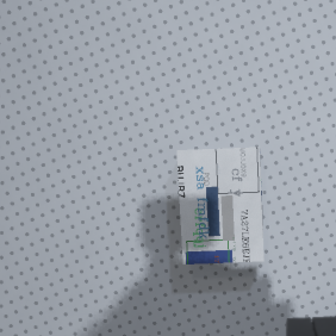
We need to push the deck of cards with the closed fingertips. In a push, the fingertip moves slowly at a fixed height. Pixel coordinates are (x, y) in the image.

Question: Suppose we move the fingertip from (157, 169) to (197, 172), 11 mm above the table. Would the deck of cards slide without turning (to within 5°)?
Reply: No.
